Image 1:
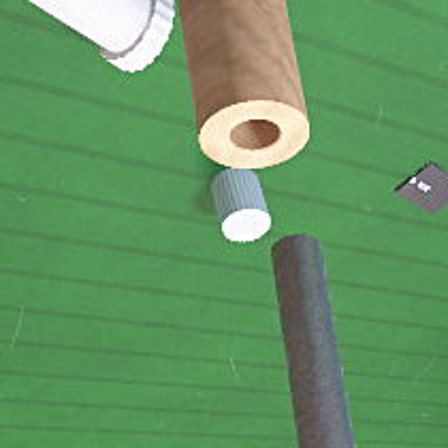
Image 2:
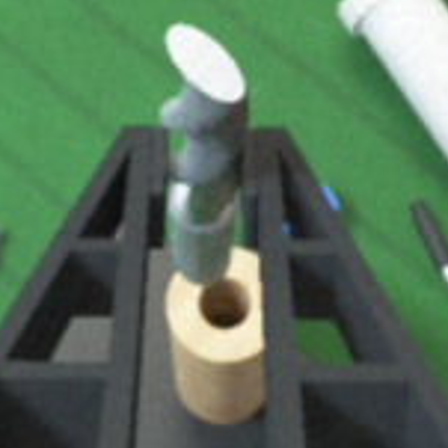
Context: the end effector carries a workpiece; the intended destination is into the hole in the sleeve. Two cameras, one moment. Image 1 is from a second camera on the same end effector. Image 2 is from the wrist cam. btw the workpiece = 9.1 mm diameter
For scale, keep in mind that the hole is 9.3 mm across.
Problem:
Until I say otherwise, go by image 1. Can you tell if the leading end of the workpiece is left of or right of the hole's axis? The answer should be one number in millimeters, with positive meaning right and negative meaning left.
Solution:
3.7

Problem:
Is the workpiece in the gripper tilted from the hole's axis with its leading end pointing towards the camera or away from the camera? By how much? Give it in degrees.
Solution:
away, 7 degrees

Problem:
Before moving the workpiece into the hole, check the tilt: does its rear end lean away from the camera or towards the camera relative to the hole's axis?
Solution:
towards

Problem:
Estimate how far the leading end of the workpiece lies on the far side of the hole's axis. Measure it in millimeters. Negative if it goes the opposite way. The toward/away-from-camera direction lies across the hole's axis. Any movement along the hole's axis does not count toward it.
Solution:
0.6

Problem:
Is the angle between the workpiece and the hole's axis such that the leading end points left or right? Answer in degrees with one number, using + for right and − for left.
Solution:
1
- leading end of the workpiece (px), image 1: [295, 246]
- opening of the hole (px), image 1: [255, 136]
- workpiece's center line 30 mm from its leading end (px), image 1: [318, 394]
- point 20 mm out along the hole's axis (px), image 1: [272, 233]
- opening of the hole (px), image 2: [225, 303]
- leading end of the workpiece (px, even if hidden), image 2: [203, 259]
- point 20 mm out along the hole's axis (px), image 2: [226, 270]
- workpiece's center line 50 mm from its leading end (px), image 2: [204, 189]
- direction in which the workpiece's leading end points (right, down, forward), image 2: [-0.01, 0.32, 0.95]
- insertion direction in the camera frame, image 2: [0.00, 0.43, 0.90]
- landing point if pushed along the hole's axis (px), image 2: [204, 297]
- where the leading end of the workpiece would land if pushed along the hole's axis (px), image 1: [275, 135]

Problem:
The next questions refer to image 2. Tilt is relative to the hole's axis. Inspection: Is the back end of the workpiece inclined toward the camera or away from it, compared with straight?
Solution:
The back end is inclined 7° toward the camera.
